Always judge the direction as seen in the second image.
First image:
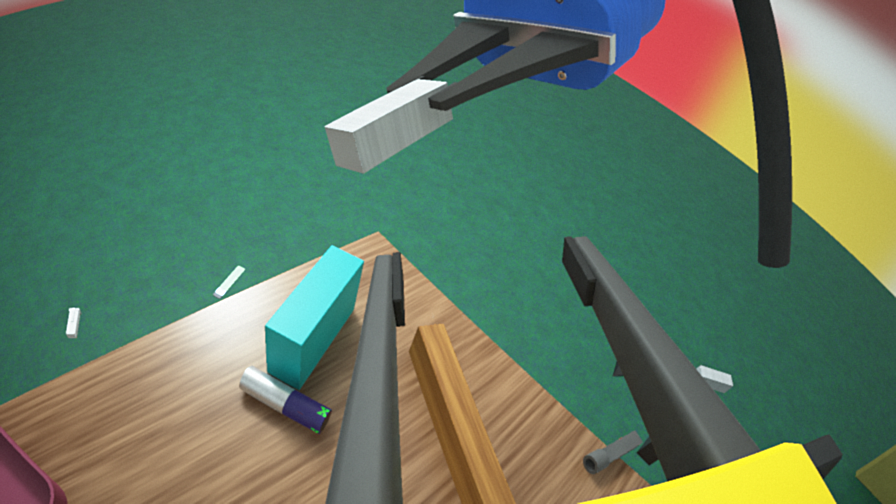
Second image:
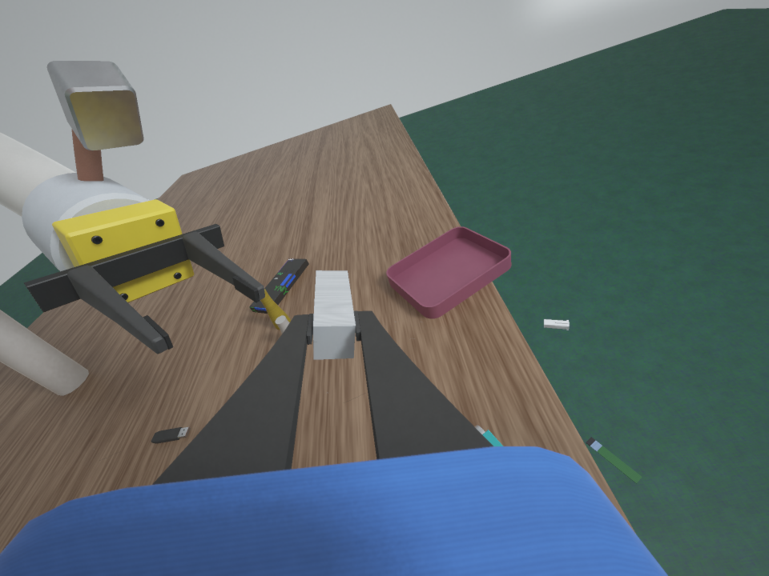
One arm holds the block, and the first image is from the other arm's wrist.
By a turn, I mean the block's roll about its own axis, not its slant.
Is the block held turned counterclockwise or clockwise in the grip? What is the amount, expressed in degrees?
clockwise, 4.1 deg
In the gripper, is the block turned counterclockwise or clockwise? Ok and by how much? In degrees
clockwise, 4.1 deg
